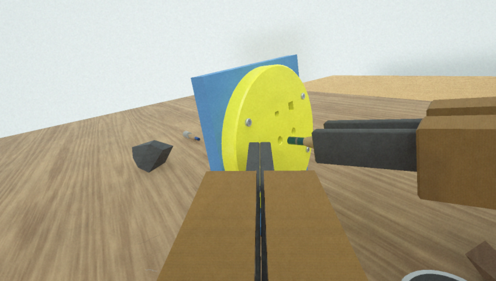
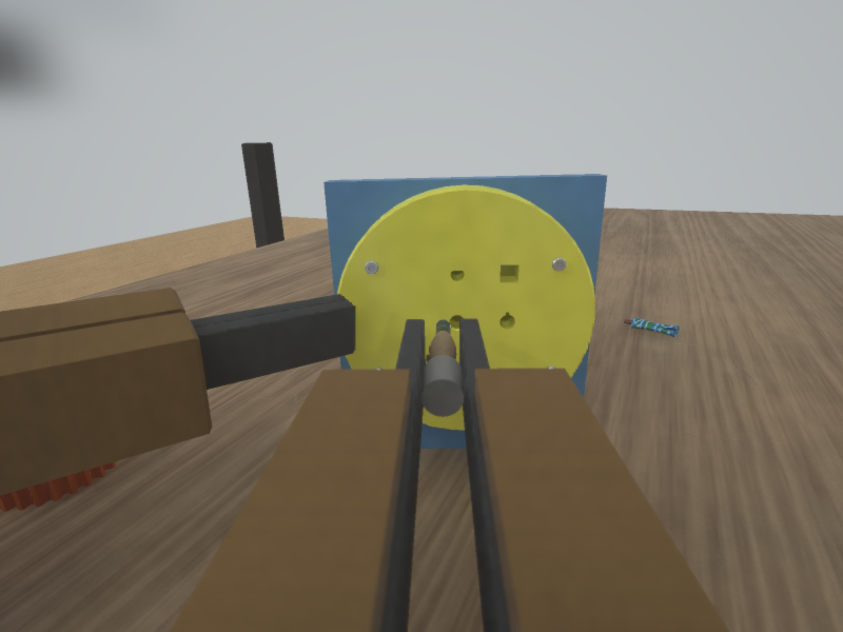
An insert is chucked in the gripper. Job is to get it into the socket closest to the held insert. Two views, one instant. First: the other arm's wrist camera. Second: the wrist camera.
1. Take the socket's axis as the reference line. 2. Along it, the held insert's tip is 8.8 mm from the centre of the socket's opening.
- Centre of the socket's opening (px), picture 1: x=280, y=140
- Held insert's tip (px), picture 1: x=289, y=140
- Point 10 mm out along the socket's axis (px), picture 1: x=295, y=141
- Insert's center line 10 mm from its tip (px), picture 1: x=305, y=141
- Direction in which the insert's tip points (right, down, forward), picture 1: [-0.77, -0.07, 0.63]
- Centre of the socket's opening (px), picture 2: x=457, y=322
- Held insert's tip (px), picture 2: x=443, y=325
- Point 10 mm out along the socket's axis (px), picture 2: x=458, y=334
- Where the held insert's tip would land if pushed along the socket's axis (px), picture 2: x=442, y=315
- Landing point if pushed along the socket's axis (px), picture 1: x=275, y=139

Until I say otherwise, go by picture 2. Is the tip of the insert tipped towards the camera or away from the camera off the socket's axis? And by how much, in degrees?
Away, 1°

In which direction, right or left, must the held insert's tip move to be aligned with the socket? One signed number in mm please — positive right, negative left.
4.5

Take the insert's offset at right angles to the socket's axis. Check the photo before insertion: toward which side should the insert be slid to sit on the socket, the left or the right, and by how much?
The right, 4.5 mm

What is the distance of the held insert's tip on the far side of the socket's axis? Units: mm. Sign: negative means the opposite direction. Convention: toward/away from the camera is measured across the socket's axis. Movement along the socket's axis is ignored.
-2.6

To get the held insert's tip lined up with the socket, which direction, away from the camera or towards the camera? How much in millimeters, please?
Away, 2.6 mm

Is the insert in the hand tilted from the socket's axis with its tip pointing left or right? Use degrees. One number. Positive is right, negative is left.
0
